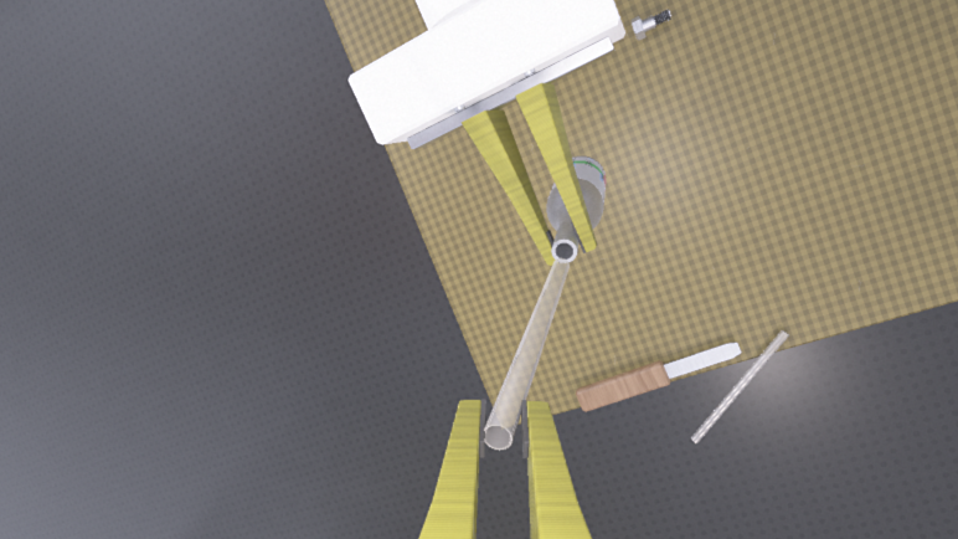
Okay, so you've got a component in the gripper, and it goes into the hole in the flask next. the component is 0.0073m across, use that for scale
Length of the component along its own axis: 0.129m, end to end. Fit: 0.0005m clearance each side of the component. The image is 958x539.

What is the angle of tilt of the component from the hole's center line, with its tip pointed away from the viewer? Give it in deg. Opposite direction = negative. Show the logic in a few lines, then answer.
If it were straight, the component would be seen about 23° from end-on
It's seen about 20° from end-on
Its tail end leans 23 - 20 = 3° toward the viewer, so its tip points away from the viewer
Answer: 3
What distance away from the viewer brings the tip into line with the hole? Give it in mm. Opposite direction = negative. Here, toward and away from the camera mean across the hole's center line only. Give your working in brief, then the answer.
Tip at (561, 265), hole at (564, 251)
Gap along the axis ≈ 11.7 mm
Pushed straight in, it lands at (563, 255)
Its miss has a component of 4.6 px away from the viewer
Scale that way ≈ 2.02 px/mm
Offset = 4.6 / 2.02 = 2.3 mm
Answer: -2.3
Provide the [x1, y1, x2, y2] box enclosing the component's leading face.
[553, 257, 569, 273]
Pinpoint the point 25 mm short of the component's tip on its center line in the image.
(554, 285)
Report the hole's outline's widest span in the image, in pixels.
18 px
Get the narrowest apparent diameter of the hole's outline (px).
17 px
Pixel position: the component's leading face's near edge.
(563, 258)
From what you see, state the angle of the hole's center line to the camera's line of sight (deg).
22°
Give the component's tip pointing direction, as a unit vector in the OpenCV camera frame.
[0.22, -0.36, 0.91]
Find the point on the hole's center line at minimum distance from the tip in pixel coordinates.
(562, 260)
